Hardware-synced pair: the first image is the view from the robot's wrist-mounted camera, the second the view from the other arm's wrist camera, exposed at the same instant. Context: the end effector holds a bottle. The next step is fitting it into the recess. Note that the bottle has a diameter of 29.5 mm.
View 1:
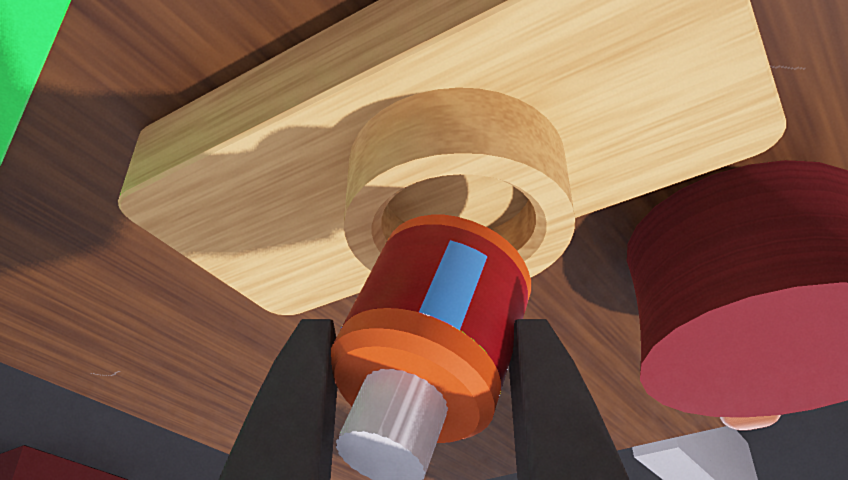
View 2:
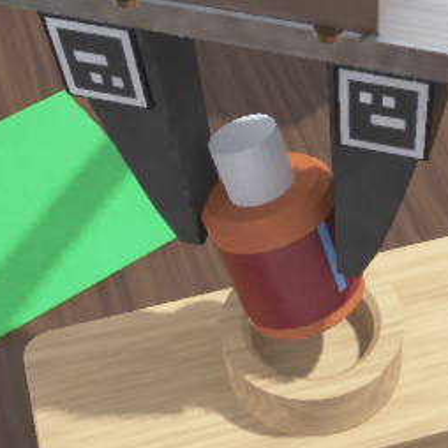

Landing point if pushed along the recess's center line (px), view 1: (457, 234)
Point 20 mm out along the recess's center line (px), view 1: (461, 318)
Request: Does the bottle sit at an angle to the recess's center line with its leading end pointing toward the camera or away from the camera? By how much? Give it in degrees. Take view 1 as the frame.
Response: Away, 10.3°
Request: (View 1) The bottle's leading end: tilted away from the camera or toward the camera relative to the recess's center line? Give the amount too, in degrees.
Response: Away, 10.3°
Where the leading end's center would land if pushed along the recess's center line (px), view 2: (310, 323)
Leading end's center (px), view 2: (308, 303)
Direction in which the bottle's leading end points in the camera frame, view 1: [0.31, -0.66, 0.68]
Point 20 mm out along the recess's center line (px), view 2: (306, 266)
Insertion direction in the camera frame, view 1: [0.00, -0.80, 0.60]
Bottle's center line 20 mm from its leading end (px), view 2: (280, 233)
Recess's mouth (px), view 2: (311, 322)
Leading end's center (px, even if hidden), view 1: (459, 266)
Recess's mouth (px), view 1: (458, 232)
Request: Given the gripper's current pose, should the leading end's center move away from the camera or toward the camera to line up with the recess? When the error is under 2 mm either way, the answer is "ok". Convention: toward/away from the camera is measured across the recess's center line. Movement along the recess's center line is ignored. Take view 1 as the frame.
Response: ok
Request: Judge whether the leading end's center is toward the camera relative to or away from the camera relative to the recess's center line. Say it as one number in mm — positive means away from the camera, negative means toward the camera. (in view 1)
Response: 1
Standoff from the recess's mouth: 8 mm
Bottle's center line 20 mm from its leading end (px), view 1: (427, 343)
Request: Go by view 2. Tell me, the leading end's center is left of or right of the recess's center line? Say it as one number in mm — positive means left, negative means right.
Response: 0
